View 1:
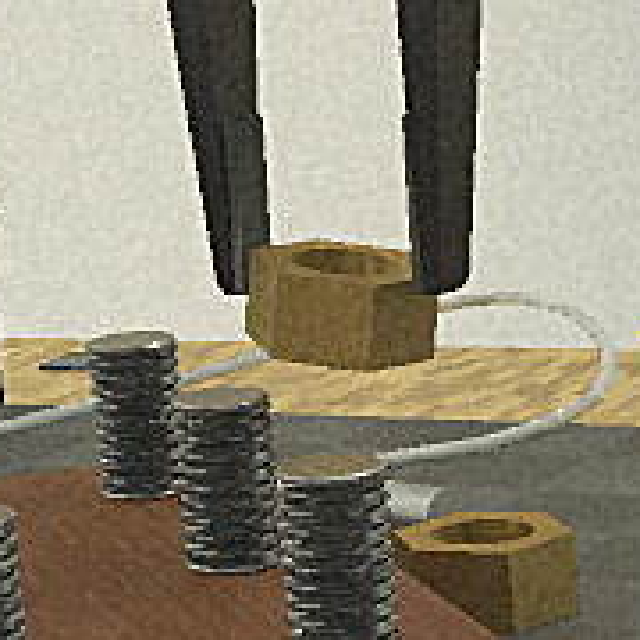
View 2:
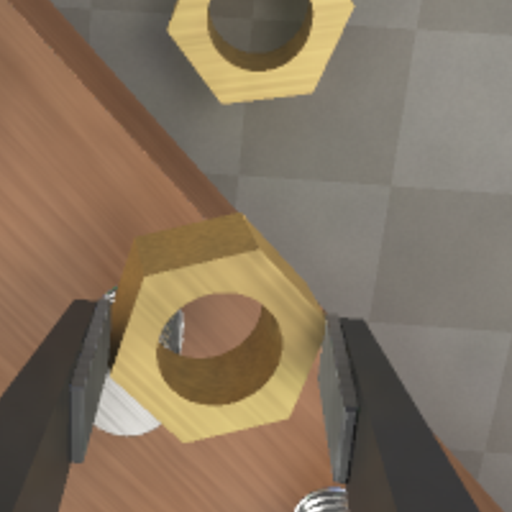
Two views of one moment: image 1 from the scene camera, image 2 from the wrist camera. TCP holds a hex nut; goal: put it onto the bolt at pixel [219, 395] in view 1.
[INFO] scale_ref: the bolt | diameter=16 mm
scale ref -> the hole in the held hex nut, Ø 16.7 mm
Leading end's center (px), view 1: [337, 346]
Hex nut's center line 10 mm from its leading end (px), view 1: [342, 284]
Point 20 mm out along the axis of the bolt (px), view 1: [207, 267]
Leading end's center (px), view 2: [204, 306]
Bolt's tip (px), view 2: [125, 396]
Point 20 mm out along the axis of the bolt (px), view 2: [111, 470]
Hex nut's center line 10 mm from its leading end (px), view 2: [215, 338]
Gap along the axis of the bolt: 4.0 mm
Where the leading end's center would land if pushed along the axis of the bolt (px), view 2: [205, 294]
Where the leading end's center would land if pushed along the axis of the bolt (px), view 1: [340, 372]

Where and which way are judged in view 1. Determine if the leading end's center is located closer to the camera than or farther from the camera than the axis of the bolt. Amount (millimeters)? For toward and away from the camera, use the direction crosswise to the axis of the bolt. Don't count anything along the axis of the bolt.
Farther, 10.6 mm

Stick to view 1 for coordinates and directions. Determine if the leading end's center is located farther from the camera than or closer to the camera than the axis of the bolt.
Farther

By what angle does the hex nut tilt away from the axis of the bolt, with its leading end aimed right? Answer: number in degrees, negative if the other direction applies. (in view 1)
-9

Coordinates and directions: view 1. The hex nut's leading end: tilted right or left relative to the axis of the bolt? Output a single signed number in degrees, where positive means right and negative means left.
-9

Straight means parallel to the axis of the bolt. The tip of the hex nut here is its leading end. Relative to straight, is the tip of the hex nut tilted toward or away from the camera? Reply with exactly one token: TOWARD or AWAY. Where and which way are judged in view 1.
AWAY

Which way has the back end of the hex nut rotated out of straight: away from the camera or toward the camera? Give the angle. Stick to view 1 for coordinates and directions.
Toward the camera, 4°
